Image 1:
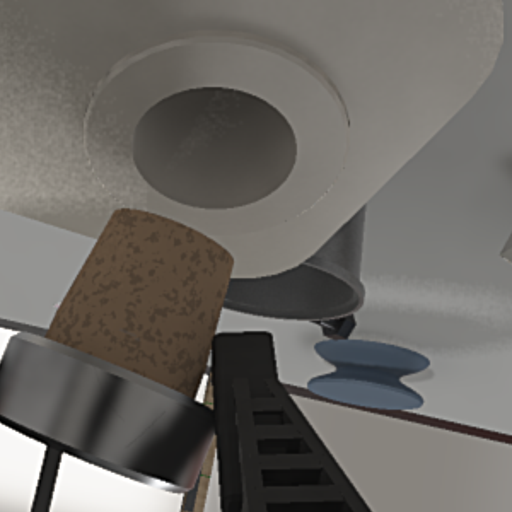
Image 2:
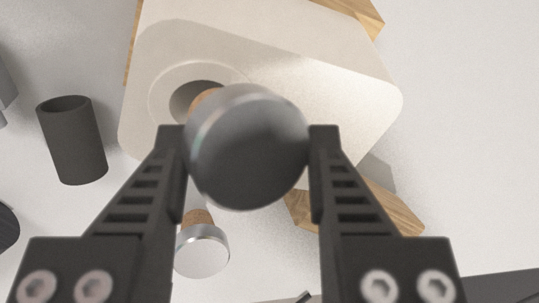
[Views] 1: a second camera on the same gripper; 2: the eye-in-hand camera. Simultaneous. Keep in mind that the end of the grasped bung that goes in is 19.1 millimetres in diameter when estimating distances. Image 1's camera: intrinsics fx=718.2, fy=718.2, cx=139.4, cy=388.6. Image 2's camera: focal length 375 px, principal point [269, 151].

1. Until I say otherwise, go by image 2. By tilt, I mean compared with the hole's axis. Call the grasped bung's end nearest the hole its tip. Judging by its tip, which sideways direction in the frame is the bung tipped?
Left
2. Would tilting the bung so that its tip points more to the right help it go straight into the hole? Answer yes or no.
yes
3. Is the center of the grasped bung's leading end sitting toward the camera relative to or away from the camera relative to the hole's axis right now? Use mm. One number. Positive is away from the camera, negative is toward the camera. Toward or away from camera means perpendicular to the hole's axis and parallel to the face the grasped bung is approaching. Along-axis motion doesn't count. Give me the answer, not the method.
-4.9
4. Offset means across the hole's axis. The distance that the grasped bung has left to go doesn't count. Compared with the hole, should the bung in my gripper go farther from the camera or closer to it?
It should go farther from the camera.
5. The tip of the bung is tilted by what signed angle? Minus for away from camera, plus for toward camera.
-23°
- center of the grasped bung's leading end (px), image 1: [173, 239]
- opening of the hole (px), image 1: [213, 154]
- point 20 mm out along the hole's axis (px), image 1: [200, 294]
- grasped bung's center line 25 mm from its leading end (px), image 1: [93, 432]
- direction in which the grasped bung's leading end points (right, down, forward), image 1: [0.38, -0.92, 0.04]
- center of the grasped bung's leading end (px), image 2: [217, 116]
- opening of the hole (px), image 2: [203, 107]
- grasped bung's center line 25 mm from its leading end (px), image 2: [251, 153]
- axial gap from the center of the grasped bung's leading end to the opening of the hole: 9.4 mm
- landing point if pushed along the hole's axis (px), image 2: [216, 94]
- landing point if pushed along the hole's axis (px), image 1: [180, 179]
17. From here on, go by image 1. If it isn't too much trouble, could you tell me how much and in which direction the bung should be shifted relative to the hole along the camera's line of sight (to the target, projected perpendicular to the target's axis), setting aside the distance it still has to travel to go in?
4.7 mm toward the camera
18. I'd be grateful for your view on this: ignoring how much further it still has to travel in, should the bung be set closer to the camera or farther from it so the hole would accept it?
closer
